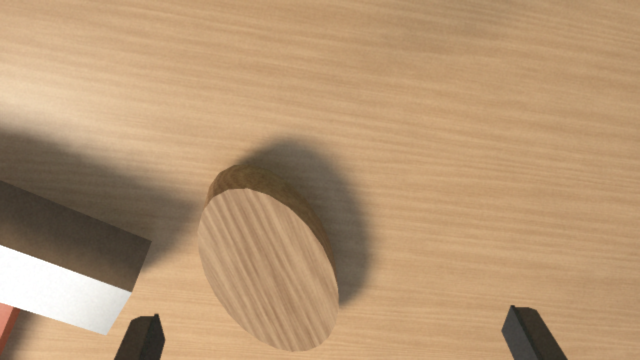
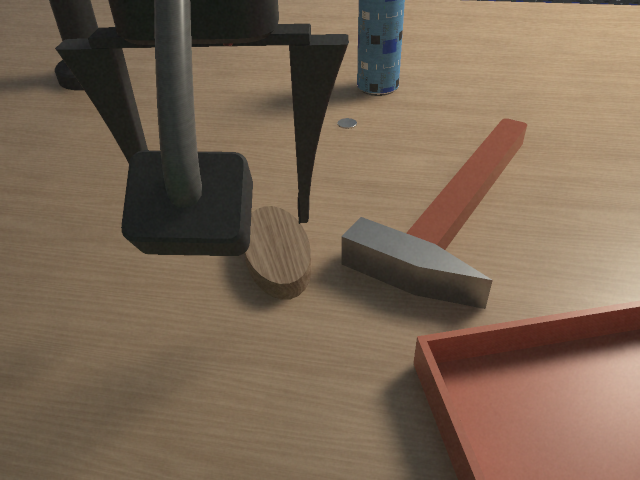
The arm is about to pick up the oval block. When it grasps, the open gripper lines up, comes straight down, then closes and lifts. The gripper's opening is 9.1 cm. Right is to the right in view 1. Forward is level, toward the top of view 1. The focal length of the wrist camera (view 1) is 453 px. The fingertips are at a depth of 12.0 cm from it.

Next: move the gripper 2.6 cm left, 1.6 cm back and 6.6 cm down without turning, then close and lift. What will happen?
It's held firmly, and lifts cleanly.

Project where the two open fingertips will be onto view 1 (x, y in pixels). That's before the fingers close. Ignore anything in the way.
[142, 218] and [370, 215]

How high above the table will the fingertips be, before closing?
0.9 cm

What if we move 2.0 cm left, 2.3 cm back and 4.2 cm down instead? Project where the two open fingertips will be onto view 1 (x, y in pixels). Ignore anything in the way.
[146, 274] and [393, 269]

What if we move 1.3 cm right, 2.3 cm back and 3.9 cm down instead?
[238, 277] and [486, 272]

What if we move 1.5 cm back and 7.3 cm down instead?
[212, 204] and [430, 201]

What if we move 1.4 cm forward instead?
[151, 287] and [517, 279]

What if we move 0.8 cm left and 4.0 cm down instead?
[167, 227] and [437, 223]
